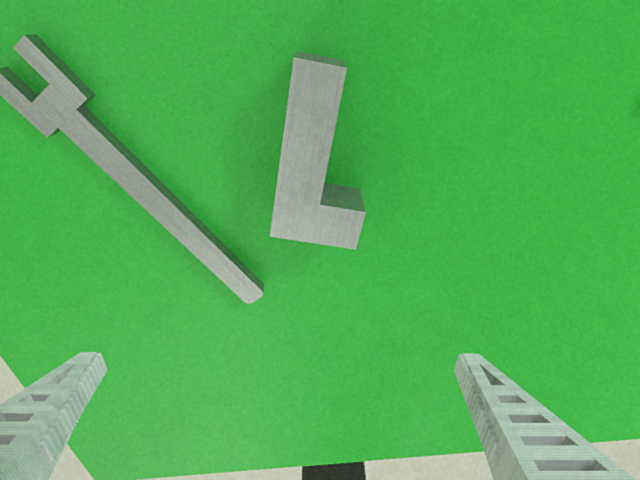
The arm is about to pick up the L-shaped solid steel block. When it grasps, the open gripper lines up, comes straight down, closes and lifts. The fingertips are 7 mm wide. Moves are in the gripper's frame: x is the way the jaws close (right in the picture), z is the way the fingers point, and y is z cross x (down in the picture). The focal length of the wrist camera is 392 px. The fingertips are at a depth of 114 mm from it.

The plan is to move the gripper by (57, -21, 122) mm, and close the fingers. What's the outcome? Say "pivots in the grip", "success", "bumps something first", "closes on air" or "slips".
bumps something first

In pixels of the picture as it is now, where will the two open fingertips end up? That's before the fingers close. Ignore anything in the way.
(308, 156) and (499, 158)
